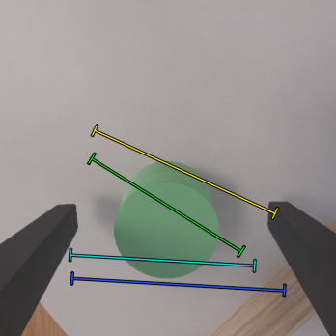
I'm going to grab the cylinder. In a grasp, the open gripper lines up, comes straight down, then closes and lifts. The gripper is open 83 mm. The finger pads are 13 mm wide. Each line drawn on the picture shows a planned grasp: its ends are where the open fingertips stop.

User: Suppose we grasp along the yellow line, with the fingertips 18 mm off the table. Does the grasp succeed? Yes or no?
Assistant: No
